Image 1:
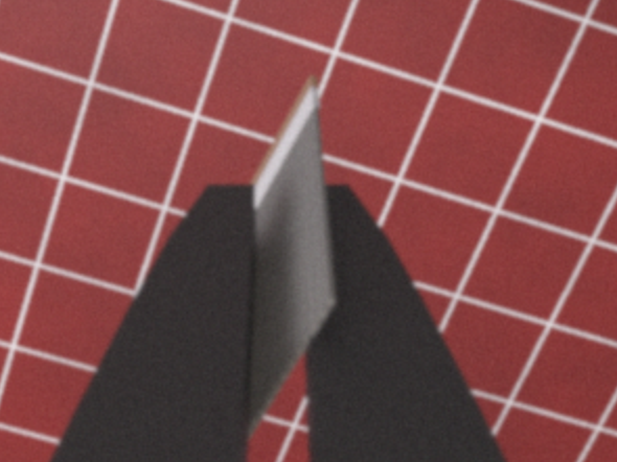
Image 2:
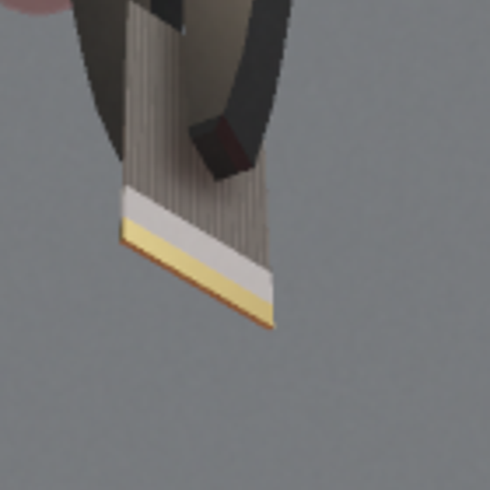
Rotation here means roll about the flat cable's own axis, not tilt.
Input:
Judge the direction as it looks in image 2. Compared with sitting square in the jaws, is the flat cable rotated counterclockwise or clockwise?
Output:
counterclockwise
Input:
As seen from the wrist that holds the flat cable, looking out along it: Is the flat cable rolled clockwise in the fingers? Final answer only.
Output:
yes
